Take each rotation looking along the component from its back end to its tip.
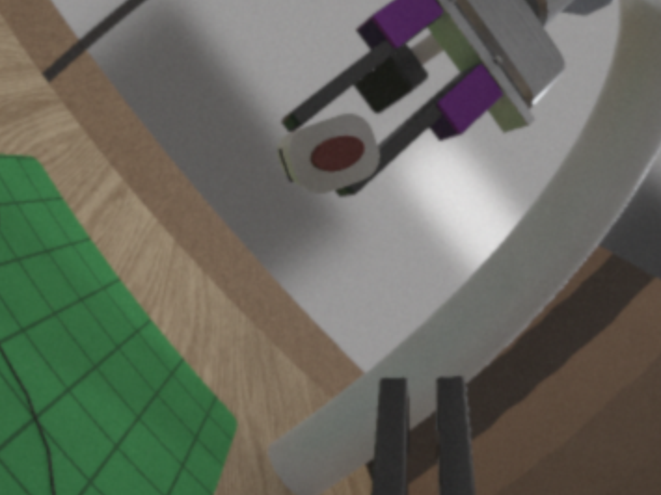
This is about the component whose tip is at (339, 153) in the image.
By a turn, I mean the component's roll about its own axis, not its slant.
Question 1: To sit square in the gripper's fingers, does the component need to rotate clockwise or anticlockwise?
Clockwise

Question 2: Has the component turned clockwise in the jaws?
No
